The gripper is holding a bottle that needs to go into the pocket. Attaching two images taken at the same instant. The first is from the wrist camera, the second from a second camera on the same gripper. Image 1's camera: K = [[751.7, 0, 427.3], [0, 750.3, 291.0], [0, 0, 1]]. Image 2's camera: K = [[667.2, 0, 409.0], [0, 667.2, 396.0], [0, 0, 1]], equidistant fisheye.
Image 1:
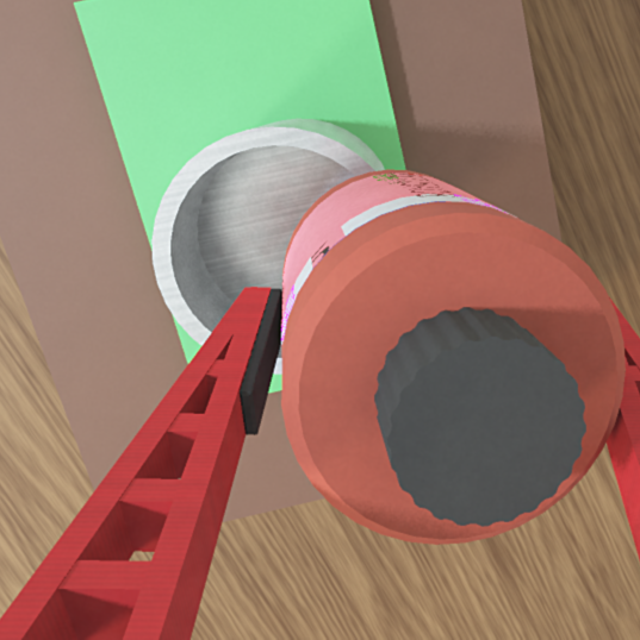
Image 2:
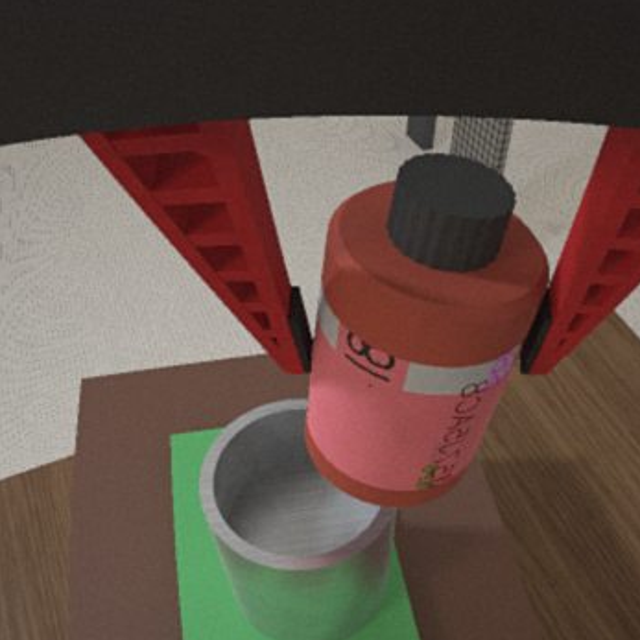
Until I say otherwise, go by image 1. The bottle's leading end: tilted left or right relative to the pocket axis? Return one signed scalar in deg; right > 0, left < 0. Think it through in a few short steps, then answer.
Leading end at (391, 276)
50 mm back along its center line: (439, 353)
If it were straight, that would be at (404, 357)
The difference has a component of 34.9 px right
At about 7.06 px/mm, that's 34.9 / 7.06 = 4.9 mm
Its tail end leans asin(4.9 / 50) = 6° that way, so its leading end points left
So: -6
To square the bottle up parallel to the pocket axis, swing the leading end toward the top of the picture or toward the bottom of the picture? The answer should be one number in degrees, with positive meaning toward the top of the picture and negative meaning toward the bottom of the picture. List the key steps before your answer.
Leading end at (391, 276)
50 mm back along its center line: (439, 353)
If it were straight, that would be at (404, 357)
The difference has a component of 2.8 px toward the top of the picture
At about 6.69 px/mm, that's 2.8 / 6.69 = 0.4 mm
Its tail end leans asin(0.4 / 50) = 0° that way
So: 0
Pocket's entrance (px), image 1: (282, 255)
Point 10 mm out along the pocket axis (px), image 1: (277, 265)
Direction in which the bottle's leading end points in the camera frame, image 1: [-0.18, -0.24, 0.95]
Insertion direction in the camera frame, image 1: [-0.08, -0.25, 0.96]
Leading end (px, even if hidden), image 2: (388, 438)
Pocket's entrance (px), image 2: (298, 477)
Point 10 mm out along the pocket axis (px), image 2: (297, 458)
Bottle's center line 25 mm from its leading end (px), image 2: (405, 375)
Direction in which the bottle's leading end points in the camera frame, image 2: [-0.18, 0.63, 0.75]
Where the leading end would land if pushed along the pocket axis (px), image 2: (384, 481)
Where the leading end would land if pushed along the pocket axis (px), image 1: (388, 255)
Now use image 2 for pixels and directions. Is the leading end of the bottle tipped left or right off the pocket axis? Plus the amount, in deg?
6° left
